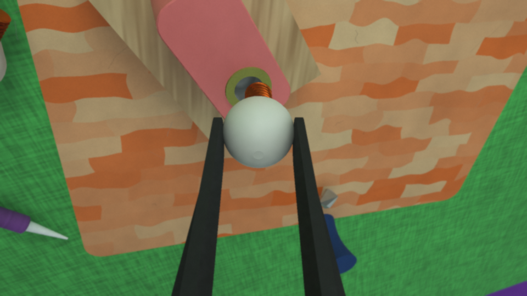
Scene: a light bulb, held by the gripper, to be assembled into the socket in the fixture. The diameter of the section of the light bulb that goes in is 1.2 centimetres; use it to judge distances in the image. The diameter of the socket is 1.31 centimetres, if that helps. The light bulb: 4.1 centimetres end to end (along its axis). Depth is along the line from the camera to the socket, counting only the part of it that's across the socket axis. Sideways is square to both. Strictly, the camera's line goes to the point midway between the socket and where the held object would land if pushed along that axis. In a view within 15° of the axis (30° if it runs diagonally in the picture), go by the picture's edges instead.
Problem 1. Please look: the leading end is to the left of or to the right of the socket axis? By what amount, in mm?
2.8 mm right
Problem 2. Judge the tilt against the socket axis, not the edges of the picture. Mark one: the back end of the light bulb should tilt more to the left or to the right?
right
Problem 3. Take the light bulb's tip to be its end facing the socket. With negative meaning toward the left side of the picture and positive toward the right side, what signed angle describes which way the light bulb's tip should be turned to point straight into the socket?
-14.8°
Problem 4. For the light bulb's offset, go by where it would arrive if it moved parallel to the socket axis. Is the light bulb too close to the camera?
No.
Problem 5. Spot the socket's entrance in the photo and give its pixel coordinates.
[249, 89]
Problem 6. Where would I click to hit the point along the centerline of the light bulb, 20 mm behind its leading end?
[258, 120]
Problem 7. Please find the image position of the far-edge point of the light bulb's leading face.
[263, 103]
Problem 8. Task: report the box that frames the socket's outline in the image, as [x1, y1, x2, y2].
[234, 76, 263, 102]
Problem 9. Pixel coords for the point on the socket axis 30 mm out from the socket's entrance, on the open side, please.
[269, 129]
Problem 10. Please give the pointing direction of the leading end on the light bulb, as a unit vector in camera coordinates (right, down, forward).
[0.00, -0.63, 0.78]
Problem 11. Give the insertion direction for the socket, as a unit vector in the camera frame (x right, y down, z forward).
[-0.28, -0.60, 0.75]
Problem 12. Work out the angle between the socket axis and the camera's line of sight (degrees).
33.8
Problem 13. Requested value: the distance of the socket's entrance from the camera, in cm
17.7 cm
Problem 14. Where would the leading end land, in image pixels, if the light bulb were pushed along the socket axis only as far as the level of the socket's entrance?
[256, 90]
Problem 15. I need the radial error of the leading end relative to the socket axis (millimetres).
3.5
